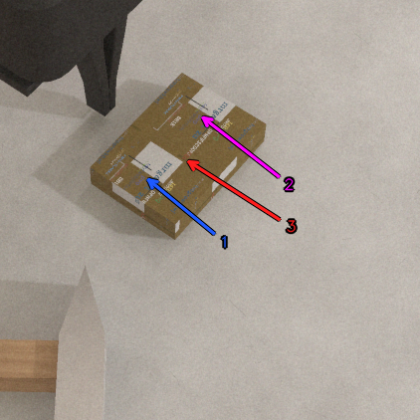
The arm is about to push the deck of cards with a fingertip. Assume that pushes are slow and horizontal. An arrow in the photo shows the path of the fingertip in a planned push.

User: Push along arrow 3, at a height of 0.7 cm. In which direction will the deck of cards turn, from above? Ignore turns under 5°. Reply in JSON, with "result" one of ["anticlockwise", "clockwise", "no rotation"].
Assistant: {"result": "no rotation"}
